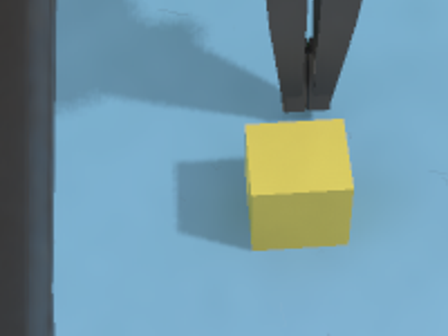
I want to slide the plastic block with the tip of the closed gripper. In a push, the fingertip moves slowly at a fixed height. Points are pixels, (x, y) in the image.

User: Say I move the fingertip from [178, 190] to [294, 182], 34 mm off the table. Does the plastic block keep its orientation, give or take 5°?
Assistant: No.
